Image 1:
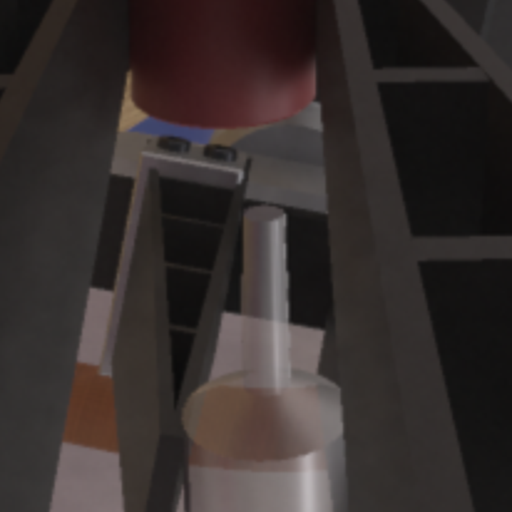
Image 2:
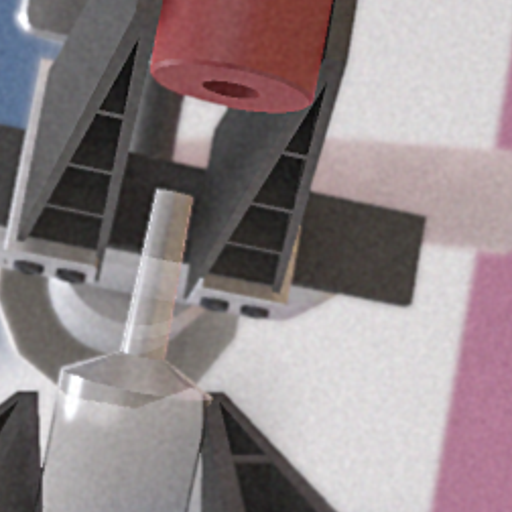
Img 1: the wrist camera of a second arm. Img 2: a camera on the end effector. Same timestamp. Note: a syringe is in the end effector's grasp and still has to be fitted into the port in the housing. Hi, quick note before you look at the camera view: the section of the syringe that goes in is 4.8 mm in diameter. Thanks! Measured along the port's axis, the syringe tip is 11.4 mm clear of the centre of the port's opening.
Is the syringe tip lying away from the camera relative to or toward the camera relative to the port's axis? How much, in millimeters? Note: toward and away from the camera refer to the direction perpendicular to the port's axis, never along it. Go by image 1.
toward, 1 mm

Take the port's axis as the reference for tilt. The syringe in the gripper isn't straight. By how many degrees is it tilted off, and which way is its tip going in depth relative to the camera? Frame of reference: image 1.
3°, tip away from the camera

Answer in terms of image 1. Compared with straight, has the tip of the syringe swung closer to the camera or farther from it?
farther

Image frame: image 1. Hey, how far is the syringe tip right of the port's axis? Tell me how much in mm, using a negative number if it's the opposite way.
+4

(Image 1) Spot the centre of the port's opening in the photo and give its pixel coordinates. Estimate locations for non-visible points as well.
(223, 95)

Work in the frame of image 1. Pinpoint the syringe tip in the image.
(263, 213)

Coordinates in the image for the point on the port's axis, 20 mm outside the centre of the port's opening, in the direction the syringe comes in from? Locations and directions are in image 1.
(225, 290)

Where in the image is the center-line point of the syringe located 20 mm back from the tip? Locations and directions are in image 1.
(266, 408)

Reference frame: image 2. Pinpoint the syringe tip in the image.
(174, 193)

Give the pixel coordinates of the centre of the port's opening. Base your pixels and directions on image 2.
(231, 89)

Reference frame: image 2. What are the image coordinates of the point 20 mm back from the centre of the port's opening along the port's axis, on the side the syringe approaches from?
(195, 280)

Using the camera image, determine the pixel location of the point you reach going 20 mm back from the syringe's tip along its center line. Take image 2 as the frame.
(137, 379)

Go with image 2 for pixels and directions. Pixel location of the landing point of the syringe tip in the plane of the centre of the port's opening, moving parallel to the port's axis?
(194, 84)

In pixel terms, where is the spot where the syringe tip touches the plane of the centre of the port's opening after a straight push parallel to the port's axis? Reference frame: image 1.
(263, 99)

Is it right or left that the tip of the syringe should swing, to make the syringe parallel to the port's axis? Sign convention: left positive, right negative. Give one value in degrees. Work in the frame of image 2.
+1
